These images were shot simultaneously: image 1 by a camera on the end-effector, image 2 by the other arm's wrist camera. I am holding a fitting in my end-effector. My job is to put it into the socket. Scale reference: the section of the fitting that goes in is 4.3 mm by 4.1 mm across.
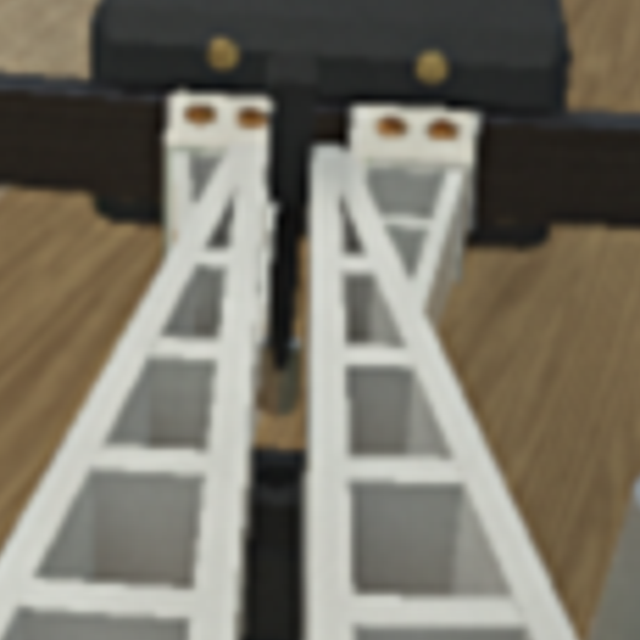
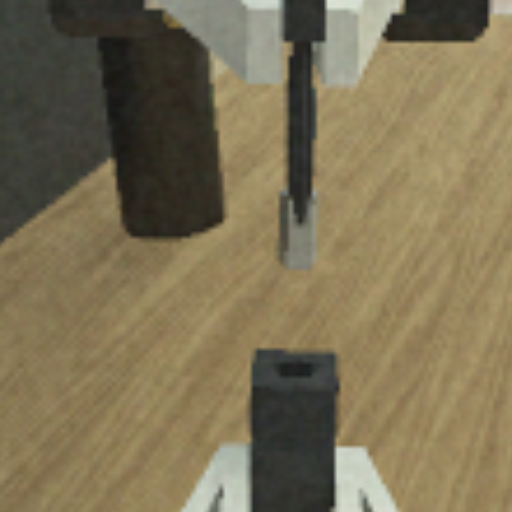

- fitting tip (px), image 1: (277, 406)
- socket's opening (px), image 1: (276, 475)
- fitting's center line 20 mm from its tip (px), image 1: (285, 238)
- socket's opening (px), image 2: (294, 368)
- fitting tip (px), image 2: (297, 263)
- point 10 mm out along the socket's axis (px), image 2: (297, 284)
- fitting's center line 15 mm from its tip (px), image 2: (300, 131)
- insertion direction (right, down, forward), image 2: [-0.03, 0.93, 0.37]
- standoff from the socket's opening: 1.14 cm
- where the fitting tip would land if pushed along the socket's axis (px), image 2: (295, 357)
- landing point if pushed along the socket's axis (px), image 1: (274, 491)
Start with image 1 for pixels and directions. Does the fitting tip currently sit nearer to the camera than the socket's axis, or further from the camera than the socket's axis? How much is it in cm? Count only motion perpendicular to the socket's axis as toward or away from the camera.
0.29 cm nearer
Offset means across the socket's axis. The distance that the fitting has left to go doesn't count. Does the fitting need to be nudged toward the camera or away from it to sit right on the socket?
Away from it
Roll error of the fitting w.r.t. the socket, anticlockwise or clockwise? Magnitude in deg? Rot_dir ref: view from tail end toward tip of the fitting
Unclear from this view: probably between 4° clockwise and 49° anticlockwise. I'd look again from closer, or from another side.
